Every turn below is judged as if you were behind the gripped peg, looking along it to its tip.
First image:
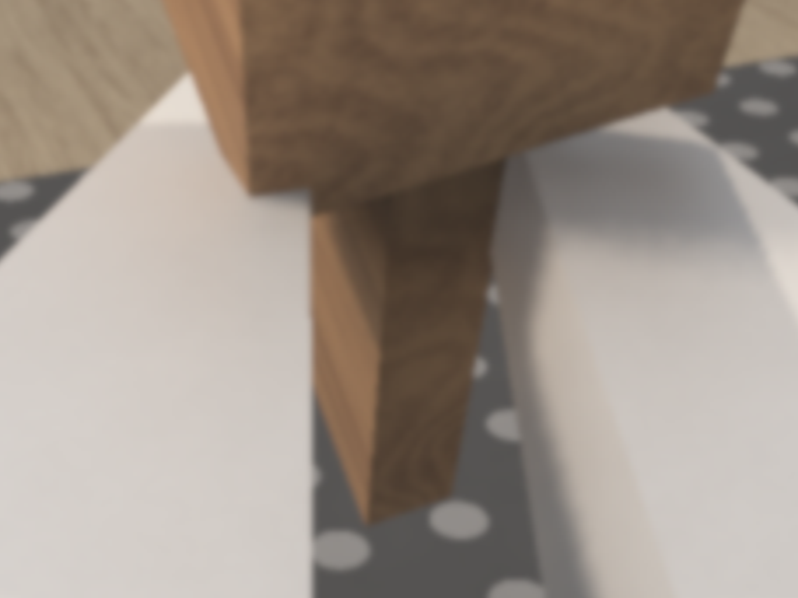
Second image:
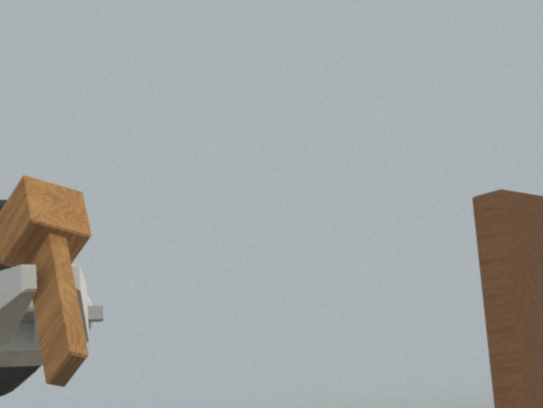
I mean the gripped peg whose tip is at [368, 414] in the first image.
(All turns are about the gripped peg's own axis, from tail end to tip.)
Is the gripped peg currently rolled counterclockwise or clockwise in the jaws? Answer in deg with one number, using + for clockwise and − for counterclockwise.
-19.5
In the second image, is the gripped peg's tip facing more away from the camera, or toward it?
toward
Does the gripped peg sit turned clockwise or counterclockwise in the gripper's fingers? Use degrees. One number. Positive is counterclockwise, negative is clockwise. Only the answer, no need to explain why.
+19.5
